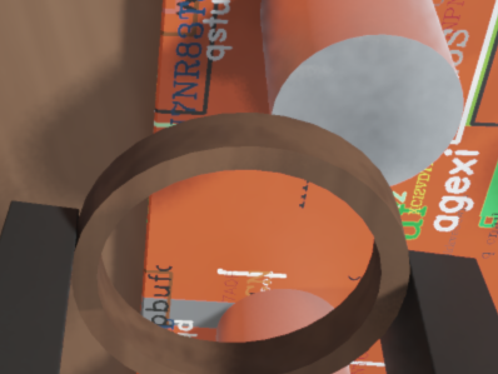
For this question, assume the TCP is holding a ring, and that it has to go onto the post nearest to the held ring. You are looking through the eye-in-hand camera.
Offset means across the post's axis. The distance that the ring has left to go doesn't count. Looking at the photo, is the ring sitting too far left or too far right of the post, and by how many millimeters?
Too far left, 17 mm
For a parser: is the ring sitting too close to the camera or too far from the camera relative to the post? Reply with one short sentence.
It is too far from the camera.
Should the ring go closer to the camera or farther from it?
Closer
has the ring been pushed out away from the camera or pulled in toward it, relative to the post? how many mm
pushed out away from the camera, 7 mm
